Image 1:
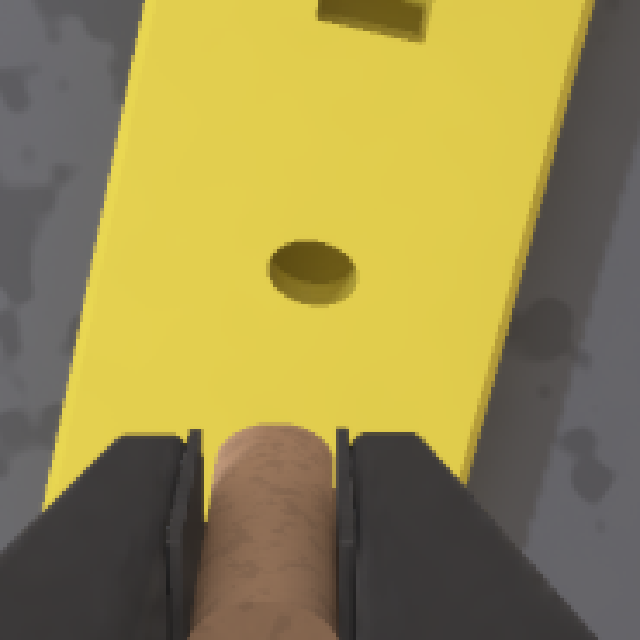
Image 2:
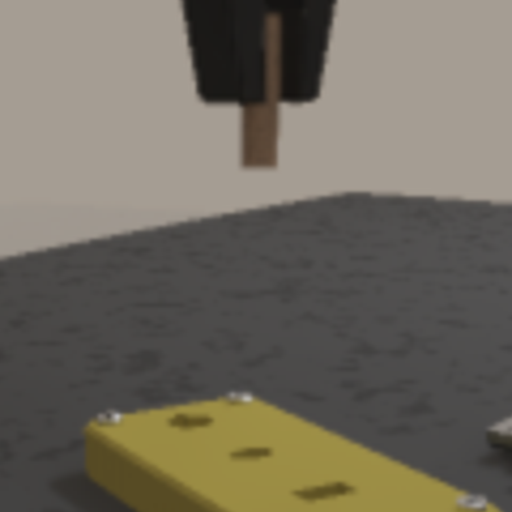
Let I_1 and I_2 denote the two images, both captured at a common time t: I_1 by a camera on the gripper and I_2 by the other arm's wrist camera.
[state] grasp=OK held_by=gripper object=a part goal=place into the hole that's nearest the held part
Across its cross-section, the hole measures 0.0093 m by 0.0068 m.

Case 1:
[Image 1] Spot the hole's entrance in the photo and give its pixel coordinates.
[312, 273]

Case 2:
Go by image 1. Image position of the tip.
[274, 461]

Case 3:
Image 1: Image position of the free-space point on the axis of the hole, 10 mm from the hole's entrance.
[312, 298]

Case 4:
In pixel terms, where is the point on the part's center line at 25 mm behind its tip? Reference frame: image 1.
[264, 616]

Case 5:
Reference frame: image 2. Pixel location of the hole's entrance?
[251, 453]

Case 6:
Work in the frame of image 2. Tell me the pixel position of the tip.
[259, 167]

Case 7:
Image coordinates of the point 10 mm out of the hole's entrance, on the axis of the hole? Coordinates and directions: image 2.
[250, 404]

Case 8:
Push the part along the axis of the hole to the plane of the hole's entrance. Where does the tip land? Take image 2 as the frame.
[262, 451]

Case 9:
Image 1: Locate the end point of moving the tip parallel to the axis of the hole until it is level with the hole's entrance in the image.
[287, 269]

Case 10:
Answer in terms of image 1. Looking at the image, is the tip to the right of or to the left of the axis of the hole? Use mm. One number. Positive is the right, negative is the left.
-3

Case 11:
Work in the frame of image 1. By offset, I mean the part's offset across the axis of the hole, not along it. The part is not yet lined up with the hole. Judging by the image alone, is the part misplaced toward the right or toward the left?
Toward the left

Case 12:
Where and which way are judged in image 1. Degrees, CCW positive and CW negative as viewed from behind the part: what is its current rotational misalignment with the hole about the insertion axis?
13.2°
